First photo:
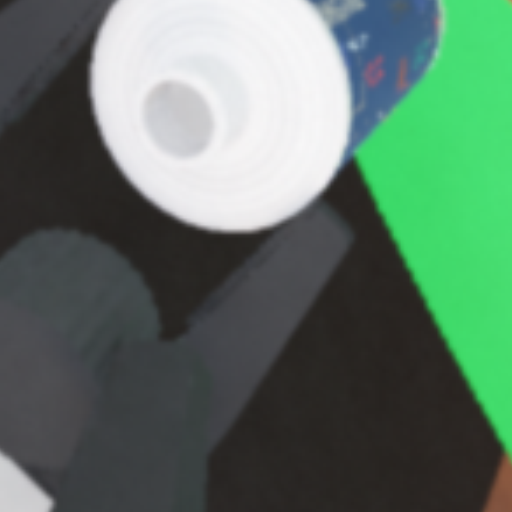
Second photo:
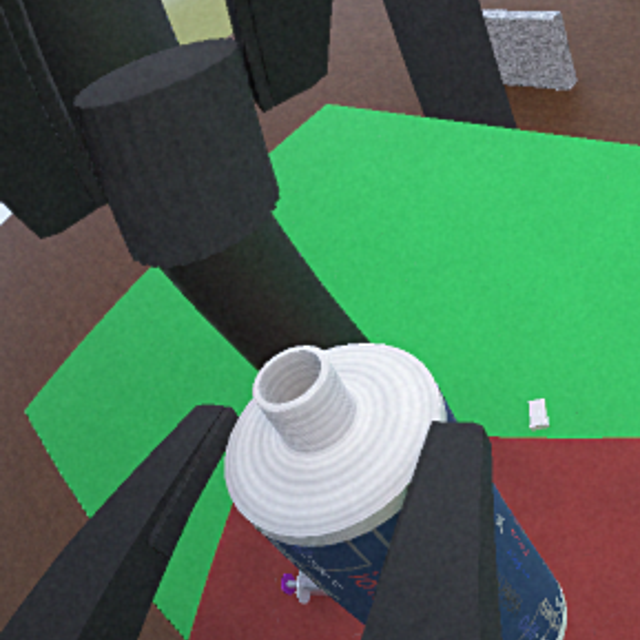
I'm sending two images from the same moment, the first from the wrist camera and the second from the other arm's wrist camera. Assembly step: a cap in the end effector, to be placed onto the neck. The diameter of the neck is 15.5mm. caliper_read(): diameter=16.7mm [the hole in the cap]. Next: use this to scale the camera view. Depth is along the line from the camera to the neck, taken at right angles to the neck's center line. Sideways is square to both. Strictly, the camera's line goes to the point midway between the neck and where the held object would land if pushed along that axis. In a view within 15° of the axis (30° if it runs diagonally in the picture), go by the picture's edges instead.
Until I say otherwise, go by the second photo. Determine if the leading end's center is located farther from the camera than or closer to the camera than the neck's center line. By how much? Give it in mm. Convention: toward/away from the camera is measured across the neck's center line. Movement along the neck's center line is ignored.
14.8 mm closer
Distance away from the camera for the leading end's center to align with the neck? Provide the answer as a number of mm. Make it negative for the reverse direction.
14.8
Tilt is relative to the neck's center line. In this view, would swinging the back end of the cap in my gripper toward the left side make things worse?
No
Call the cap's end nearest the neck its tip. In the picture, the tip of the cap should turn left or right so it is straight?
right
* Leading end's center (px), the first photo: [79, 309]
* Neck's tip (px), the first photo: [177, 120]
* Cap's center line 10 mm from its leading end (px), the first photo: [46, 347]
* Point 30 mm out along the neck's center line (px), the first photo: [80, 178]
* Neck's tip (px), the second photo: [289, 376]
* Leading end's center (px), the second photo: [203, 217]
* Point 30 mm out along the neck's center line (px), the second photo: [204, 228]
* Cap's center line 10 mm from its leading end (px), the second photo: [176, 142]
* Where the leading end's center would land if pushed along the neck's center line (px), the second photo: [323, 421]
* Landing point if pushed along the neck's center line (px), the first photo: [194, 212]
